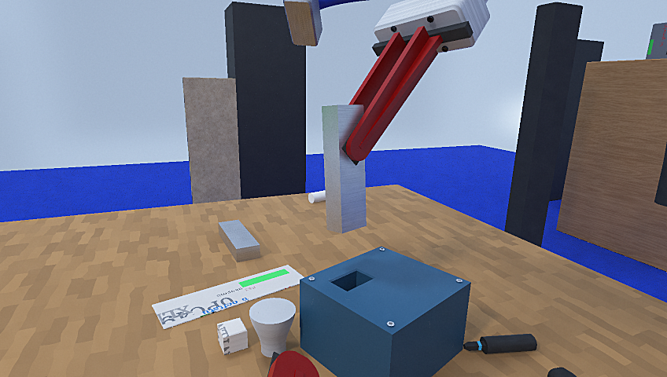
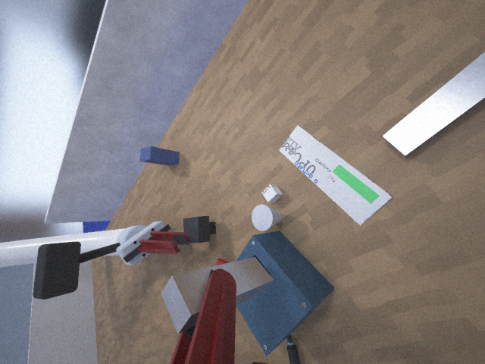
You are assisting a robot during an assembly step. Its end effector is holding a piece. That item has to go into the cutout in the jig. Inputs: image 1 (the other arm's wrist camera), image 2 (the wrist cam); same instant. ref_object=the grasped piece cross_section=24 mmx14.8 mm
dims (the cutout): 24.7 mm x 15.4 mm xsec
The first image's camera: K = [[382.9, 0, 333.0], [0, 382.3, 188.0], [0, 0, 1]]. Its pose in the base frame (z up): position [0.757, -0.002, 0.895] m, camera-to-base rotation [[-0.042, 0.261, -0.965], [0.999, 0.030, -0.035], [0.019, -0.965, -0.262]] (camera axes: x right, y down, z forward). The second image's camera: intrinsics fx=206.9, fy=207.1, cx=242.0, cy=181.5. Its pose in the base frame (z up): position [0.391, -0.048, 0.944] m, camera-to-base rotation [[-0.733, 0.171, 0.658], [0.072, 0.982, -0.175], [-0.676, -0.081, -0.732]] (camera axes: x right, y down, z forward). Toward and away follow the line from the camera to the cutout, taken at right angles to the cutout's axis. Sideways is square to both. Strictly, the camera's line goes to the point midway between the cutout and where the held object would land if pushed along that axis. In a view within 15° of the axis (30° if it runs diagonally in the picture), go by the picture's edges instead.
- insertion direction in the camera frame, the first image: [-0.02, 0.96, 0.26]
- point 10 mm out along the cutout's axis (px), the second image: x=251, y=272
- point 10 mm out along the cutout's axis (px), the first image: x=352, y=265

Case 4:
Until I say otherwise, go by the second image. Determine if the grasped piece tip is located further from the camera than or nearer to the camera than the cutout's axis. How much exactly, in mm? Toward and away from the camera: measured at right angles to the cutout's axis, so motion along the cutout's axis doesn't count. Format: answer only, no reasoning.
23.2 mm nearer

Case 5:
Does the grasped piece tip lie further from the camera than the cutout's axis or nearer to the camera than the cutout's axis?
nearer
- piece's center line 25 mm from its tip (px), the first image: x=345, y=192
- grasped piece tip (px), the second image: x=259, y=274

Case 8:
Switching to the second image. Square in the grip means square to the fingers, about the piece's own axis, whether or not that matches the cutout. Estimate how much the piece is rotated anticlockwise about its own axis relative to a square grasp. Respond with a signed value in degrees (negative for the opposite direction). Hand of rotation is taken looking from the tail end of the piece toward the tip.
3.2

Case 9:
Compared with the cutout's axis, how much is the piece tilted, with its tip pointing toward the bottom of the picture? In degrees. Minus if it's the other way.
1.5

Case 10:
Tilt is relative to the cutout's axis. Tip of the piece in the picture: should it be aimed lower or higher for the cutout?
higher

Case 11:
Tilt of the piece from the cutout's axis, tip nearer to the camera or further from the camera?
further

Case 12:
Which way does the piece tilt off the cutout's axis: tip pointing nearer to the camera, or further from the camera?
further
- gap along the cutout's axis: 26.7 mm
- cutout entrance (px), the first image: x=352, y=279
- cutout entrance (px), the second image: x=258, y=269
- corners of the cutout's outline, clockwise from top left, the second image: x=254, y=254, x=269, y=274, x=261, y=285, x=247, y=265
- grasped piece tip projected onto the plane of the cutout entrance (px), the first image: x=345, y=263
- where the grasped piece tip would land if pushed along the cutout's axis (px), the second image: x=276, y=267
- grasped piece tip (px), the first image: x=346, y=227
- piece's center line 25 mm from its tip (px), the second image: x=241, y=280
